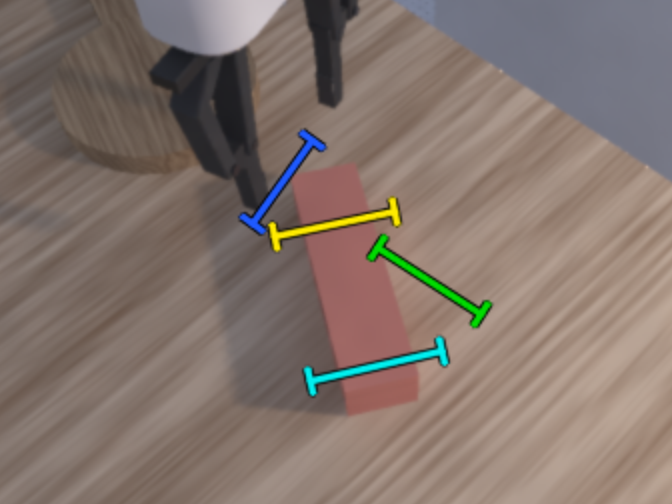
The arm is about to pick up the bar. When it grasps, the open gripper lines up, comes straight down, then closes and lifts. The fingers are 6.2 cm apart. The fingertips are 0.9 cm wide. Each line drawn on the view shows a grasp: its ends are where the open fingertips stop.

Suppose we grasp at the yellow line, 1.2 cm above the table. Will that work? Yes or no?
Yes
